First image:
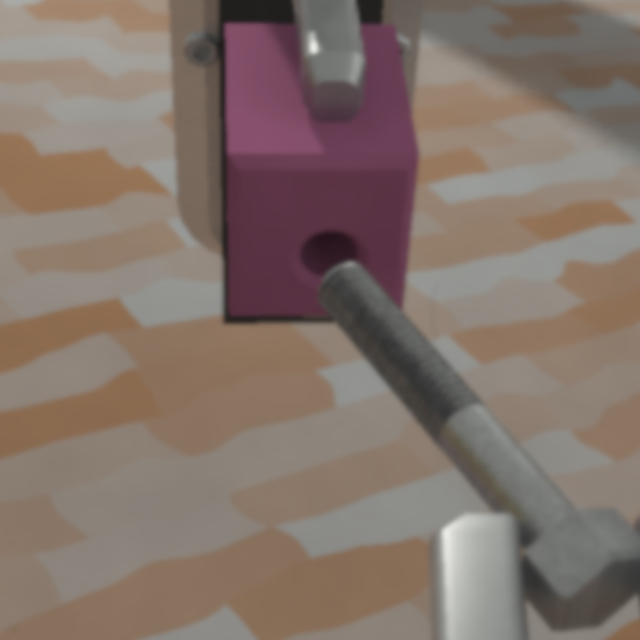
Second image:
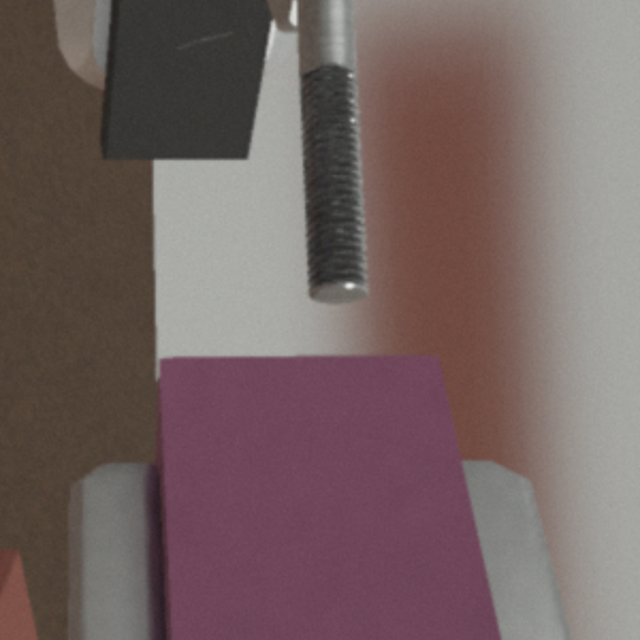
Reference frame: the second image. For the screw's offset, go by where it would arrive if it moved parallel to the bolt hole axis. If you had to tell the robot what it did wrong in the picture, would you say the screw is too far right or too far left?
I'd say it's too far right.
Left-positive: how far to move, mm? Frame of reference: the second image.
7.0 mm
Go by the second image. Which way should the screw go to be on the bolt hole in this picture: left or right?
left
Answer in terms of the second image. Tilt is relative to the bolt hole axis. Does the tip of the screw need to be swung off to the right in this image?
Yes.
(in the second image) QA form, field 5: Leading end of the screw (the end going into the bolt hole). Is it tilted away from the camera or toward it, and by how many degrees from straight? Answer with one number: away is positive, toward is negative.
25°
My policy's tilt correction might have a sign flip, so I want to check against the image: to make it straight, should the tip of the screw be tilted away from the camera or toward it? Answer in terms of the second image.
The tip should be tilted toward the camera.
